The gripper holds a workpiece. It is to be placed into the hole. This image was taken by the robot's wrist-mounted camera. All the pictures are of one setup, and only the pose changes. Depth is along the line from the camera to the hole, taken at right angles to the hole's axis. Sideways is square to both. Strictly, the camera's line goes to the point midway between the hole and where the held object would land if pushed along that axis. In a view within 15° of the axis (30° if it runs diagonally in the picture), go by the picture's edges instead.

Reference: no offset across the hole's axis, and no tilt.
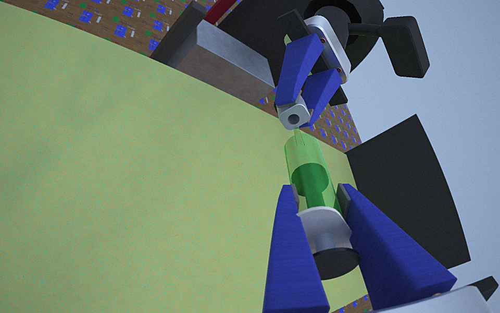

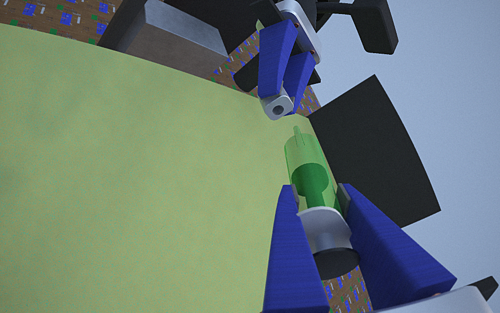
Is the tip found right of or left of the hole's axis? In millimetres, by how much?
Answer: right, 5.9 mm
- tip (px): x=296, y=128
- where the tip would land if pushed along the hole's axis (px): x=286, y=109
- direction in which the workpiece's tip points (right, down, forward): [-0.01, -0.62, 0.78]
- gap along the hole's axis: 22.2 mm
